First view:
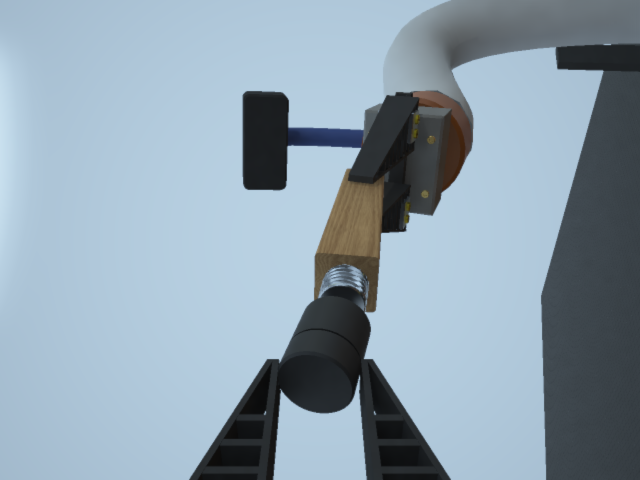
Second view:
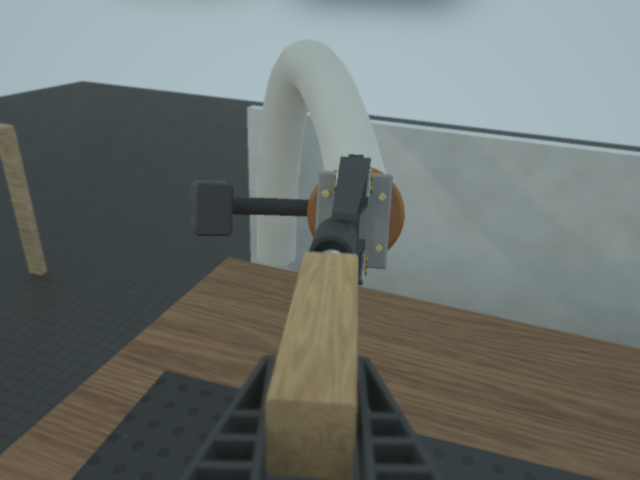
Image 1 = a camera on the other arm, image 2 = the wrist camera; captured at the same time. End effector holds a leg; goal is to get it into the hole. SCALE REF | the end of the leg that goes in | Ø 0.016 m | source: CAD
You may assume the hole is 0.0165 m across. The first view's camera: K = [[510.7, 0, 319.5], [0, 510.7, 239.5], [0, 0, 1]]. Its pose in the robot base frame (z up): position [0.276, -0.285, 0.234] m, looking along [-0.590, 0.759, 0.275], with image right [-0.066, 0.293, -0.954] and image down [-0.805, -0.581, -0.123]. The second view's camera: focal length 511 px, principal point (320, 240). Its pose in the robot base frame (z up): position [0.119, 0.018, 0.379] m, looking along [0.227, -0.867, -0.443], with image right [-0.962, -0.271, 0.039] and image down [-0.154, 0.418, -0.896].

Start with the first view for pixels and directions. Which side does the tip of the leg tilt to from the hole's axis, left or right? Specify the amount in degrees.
right, 5°

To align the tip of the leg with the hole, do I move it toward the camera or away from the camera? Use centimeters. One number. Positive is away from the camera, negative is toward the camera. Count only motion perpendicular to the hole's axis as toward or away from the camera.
-0.18

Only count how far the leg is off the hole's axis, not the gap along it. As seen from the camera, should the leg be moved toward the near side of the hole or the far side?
near

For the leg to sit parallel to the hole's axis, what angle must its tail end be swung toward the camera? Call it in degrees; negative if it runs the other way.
+5

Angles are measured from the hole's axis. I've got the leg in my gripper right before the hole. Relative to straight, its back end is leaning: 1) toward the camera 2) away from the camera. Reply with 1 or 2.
2

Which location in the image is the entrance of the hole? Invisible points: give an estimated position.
(336, 325)

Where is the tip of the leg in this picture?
(341, 305)

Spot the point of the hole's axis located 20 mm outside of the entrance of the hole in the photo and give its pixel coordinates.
(349, 288)

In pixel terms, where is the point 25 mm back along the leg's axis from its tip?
(348, 268)

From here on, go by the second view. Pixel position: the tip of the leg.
(331, 266)

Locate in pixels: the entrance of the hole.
(330, 256)

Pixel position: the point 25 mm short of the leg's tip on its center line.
(328, 288)

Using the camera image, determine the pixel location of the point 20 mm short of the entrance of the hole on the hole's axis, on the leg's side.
(325, 276)

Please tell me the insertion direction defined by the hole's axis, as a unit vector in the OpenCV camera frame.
[0.12, -0.39, 0.91]

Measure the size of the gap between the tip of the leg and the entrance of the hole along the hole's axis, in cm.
1.23 cm

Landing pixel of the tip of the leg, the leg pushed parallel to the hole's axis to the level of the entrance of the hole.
(334, 254)

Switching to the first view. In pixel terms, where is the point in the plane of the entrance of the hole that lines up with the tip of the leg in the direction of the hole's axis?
(332, 329)
